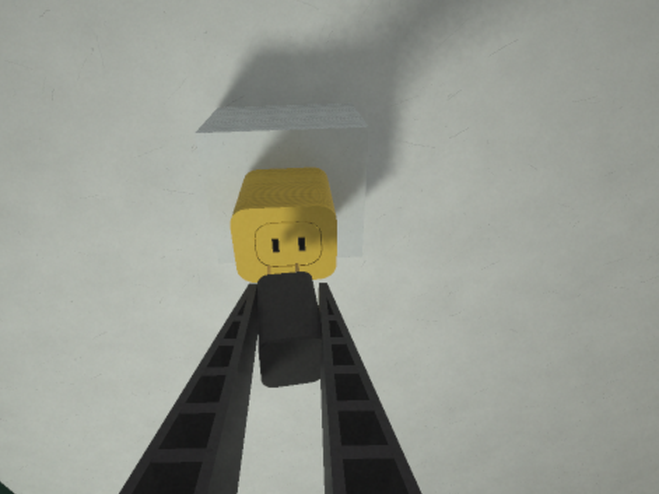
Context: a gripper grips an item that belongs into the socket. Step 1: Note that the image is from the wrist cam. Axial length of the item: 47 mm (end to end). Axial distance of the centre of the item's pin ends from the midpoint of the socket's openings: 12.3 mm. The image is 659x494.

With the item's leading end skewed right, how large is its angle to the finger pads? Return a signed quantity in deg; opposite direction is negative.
-7
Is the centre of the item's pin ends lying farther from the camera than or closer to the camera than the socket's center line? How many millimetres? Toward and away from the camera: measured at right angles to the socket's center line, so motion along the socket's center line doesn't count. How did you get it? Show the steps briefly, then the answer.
Leading end at [282, 269], socket at [288, 244]
Gap along the axis ≈ 12.3 mm
Pushed straight in, it lands at [283, 252]
Its miss has a component of 8.0 px farther from the camera
Scale that way ≈ 1.68 px/mm
Offset = 8.0 / 1.68 = 4.8 mm
So: Farther, 4.8 mm
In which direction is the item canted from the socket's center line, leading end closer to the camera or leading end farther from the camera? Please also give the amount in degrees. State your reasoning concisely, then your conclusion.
If it were straight, the item would be seen about 39° from end-on
It's seen about 42° from end-on
Its tail end leans 42 - 39 = 3° farther from the camera, so its leading end points closer to the camera
So: Closer, 3 degrees
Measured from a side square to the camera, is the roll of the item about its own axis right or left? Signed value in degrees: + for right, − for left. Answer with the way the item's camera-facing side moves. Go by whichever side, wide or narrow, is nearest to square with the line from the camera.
3
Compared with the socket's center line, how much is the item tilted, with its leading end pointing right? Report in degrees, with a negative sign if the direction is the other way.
-6
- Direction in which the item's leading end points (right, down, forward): [-0.15, -0.48, 0.86]
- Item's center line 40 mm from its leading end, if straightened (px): [279, 342]
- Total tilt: 6 degrees
